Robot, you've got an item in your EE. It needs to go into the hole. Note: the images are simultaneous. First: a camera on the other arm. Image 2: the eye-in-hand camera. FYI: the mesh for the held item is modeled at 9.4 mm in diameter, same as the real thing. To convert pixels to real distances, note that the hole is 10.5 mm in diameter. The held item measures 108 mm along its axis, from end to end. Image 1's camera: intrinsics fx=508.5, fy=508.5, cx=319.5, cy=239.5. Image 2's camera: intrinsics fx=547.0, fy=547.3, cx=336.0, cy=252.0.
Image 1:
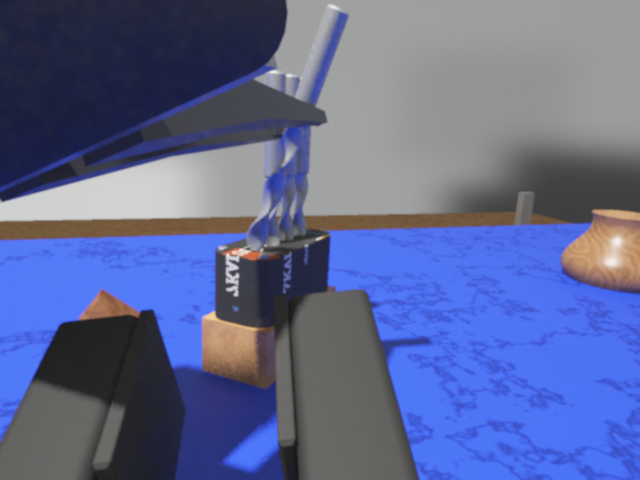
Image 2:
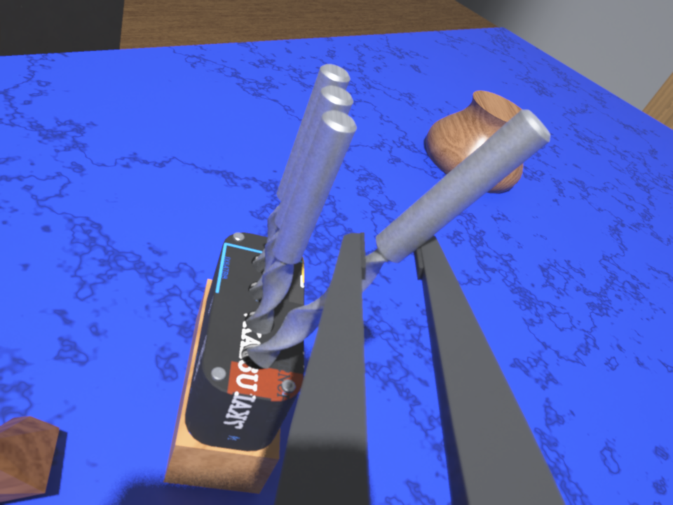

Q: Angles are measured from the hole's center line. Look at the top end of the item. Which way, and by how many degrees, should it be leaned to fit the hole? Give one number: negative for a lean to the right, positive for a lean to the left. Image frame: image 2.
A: +20°

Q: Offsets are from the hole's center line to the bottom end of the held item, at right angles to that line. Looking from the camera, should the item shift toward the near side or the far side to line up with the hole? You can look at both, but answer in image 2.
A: Far side
